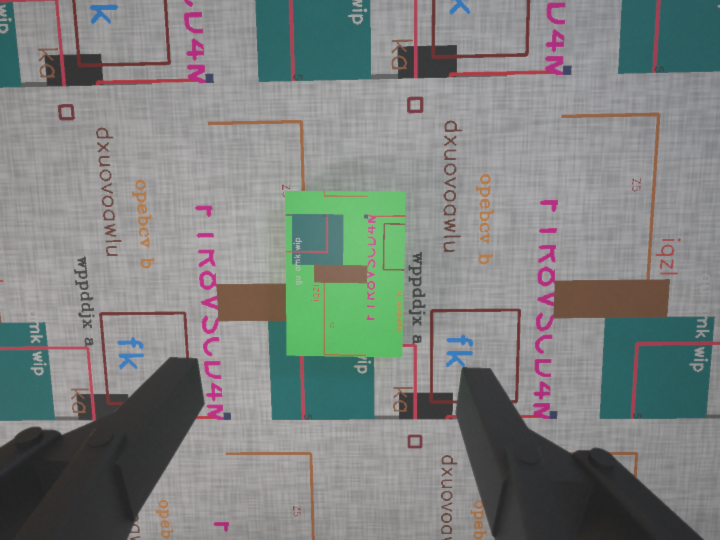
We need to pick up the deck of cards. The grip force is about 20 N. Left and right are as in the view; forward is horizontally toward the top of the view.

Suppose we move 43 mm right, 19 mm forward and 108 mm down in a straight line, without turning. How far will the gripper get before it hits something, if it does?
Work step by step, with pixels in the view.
Path of the gripper's tip: [329, 386] to [422, 278]
Height above the table: 98 mm to -10 mm
After 86 mm, a finger hits the deck of cards at [316, 308].
Answer: About 86 mm
